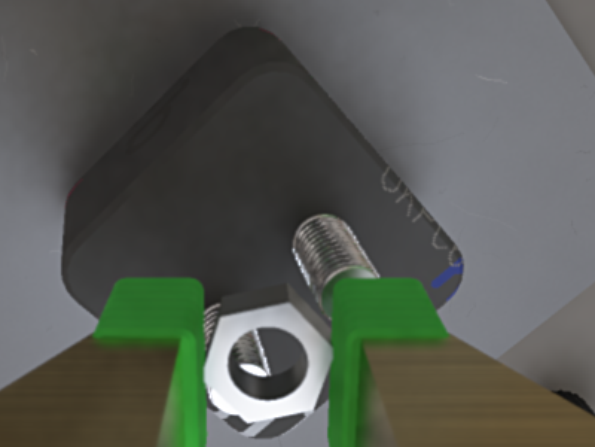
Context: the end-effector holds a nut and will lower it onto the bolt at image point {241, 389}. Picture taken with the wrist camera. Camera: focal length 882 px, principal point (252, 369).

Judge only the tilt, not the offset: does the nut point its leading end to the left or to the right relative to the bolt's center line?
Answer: Right
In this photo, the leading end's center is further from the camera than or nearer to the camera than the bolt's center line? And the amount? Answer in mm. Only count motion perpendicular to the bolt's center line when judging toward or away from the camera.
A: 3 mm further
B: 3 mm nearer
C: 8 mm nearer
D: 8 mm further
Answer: C
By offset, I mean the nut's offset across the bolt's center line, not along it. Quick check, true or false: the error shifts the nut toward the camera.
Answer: True
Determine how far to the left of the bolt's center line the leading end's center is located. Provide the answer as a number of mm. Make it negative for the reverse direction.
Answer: -5
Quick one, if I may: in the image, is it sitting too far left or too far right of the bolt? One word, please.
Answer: right
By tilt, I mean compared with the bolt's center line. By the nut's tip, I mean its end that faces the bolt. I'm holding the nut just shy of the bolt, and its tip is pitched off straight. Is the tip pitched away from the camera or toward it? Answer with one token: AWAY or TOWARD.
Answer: AWAY
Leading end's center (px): (266, 340)
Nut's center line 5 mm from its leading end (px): (267, 358)
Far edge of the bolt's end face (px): (248, 414)
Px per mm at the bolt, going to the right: 8.2
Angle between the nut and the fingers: 0°
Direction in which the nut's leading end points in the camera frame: [0.00, -0.41, 0.91]
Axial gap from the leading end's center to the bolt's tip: 3 mm
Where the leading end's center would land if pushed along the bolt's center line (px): (262, 326)
